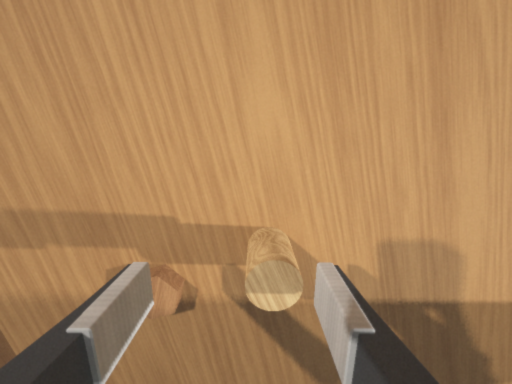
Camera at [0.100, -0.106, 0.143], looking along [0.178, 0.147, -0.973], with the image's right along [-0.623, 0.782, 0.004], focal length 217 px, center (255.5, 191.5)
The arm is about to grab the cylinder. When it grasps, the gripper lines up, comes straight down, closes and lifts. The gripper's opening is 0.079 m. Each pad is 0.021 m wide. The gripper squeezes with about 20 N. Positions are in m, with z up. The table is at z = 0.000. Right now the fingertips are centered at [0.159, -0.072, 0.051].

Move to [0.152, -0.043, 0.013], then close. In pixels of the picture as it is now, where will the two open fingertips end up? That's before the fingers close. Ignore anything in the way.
[221, 264] and [339, 264]

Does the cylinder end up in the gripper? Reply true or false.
true
